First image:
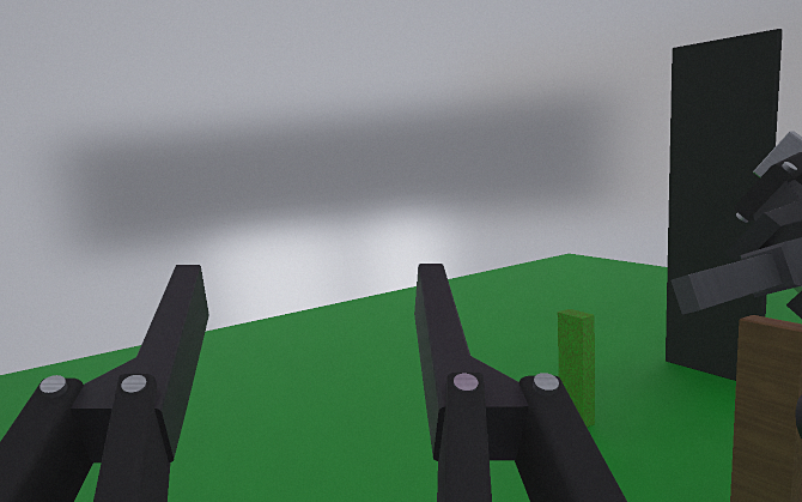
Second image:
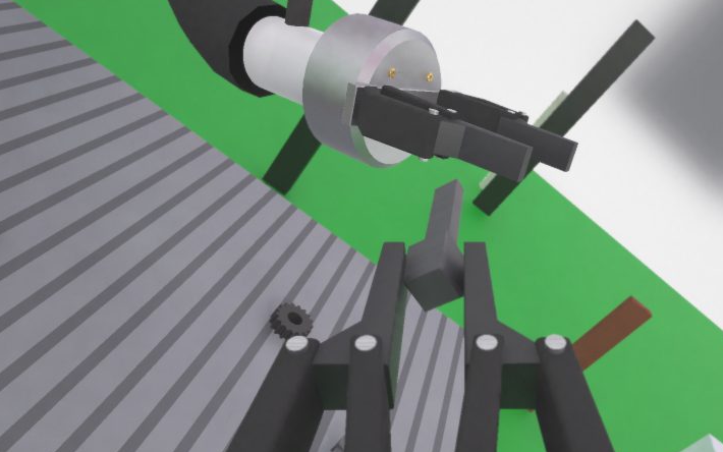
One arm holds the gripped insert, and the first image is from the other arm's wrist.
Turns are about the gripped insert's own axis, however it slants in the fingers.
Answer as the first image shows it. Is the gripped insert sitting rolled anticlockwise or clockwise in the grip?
Clockwise

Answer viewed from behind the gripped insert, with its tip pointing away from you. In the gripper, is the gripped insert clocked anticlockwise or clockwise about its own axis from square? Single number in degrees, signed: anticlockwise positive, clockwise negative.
+29

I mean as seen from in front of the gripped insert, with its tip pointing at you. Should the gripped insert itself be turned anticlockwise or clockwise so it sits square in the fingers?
Anticlockwise
